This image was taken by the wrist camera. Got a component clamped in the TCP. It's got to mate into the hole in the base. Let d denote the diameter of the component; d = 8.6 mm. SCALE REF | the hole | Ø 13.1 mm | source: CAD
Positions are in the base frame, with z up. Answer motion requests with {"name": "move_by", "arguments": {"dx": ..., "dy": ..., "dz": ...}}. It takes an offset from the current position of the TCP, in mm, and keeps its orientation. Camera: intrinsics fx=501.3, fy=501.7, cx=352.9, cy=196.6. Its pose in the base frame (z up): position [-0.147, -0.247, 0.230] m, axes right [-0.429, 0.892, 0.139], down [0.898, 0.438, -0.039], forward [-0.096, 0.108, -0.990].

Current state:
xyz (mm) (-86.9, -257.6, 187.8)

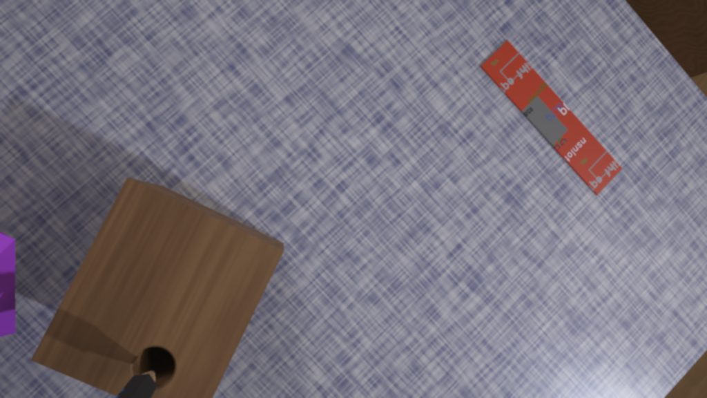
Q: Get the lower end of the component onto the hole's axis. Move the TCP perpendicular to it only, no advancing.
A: {"name": "move_by", "arguments": {"dx": -0.7, "dy": -0.7, "dz": 0.0}}
